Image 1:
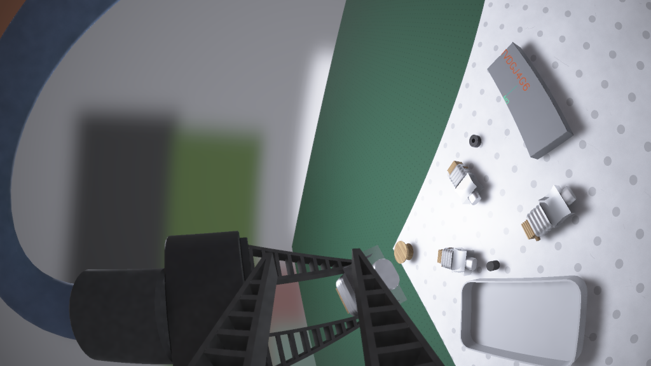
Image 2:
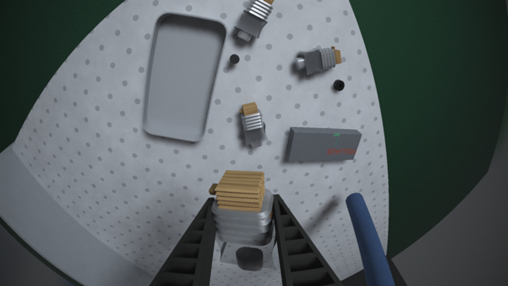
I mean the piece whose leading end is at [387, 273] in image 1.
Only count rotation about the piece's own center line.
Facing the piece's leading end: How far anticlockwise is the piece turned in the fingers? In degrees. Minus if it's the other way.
12
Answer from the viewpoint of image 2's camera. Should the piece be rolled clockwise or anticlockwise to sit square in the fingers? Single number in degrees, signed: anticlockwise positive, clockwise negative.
12
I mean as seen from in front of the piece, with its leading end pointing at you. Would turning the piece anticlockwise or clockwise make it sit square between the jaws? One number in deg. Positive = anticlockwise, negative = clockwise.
-12
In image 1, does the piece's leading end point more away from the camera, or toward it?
Toward
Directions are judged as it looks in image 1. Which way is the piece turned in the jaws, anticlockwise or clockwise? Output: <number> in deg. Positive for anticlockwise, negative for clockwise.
12
